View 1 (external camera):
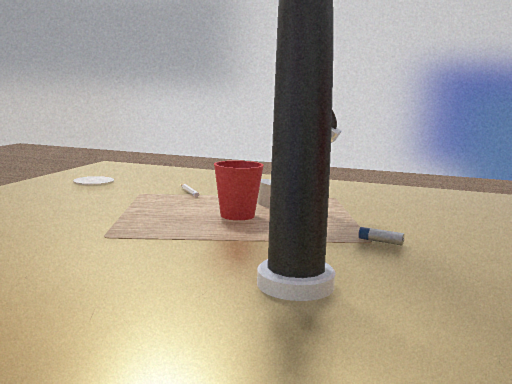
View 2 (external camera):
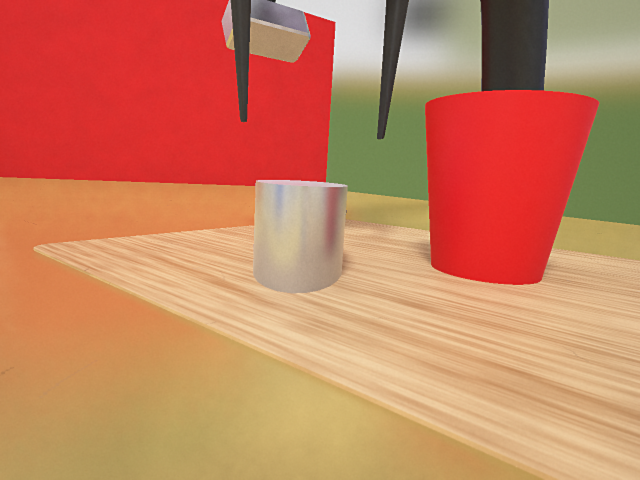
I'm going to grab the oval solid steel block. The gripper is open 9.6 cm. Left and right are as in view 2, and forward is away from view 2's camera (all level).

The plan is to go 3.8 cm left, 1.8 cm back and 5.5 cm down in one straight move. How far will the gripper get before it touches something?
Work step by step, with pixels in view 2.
Path of the gripper's tip: (319, 131) to (250, 220)
Height above the table: 7.5 cm to 1.9 cm
Nothing is in the way.
Answer: All the way
